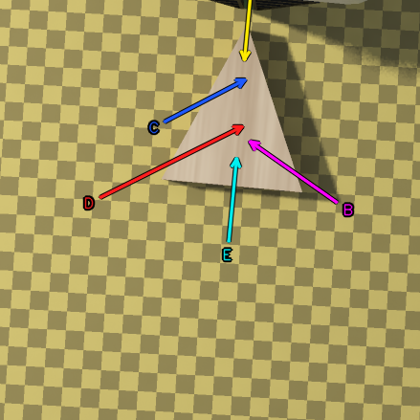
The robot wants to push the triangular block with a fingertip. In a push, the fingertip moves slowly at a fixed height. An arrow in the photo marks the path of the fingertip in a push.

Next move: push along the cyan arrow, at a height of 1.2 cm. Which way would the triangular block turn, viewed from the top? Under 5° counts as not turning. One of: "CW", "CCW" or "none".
none
